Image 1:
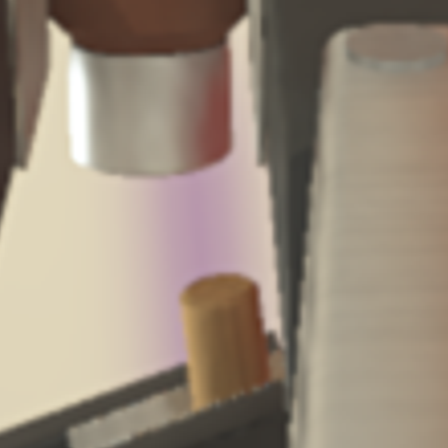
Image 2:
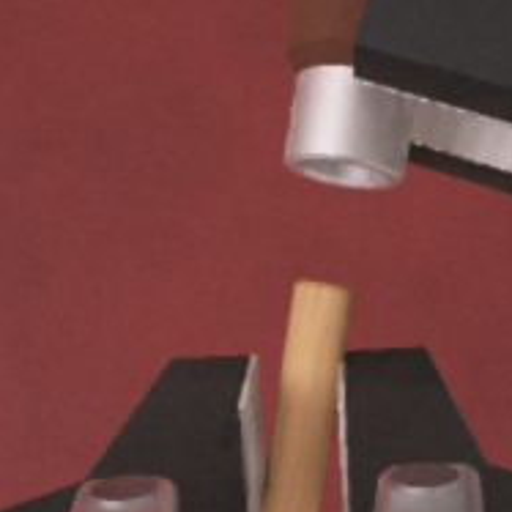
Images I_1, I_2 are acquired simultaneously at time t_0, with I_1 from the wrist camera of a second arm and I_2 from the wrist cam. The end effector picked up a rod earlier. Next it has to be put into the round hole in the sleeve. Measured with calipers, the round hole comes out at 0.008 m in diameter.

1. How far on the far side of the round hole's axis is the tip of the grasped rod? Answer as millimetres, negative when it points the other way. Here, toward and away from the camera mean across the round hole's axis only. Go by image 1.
0

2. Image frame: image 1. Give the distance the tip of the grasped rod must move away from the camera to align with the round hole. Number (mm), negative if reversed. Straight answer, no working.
0
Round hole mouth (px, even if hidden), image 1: [153, 154]
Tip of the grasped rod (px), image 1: [218, 286]
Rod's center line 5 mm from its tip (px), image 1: [226, 349]
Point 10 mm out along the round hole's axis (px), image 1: [157, 285]
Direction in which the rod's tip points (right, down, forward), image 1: [-0.13, -0.98, -0.13]
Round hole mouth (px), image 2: [342, 174]
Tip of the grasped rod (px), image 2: [325, 284]
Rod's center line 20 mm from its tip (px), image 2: [293, 479]
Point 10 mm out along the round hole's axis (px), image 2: [326, 275]
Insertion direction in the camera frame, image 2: [0.16, -0.99, 0.04]
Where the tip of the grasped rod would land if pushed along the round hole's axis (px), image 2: [341, 184]
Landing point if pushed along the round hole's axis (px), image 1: [214, 151]

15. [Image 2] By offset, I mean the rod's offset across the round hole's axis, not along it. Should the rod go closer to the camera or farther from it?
Closer
